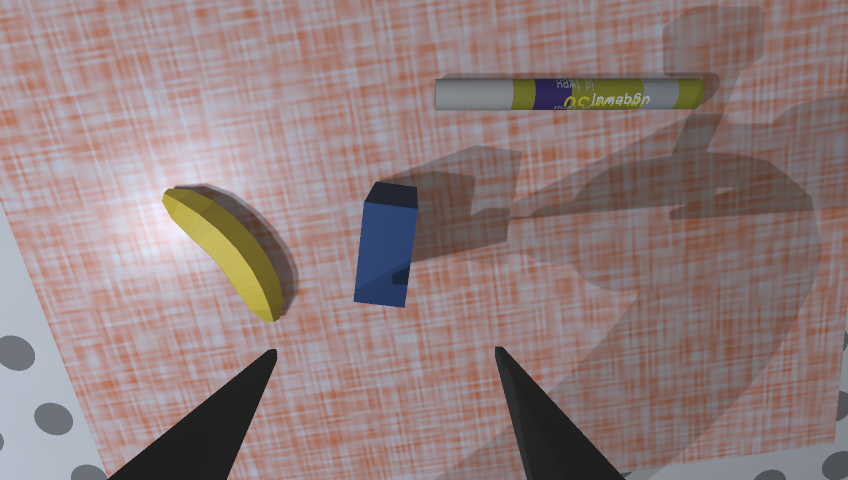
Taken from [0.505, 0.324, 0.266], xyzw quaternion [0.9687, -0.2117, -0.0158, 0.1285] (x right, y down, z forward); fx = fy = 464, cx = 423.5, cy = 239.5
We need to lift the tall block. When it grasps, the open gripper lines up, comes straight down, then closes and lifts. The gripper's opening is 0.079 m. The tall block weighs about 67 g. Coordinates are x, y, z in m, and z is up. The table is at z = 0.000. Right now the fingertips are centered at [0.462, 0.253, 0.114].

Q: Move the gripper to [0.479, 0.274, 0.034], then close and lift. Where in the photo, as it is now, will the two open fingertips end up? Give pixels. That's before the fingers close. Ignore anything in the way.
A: [330, 232] and [484, 231]

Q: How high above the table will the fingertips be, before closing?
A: 0.034 m

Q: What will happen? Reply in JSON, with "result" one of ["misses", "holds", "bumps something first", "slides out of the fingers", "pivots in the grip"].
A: {"result": "holds"}

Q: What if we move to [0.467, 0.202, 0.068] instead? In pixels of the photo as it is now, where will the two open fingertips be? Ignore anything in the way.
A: [365, 389] and [529, 387]

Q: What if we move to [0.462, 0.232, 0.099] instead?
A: [312, 378] and [508, 375]

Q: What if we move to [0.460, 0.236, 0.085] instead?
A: [310, 356] and [493, 353]
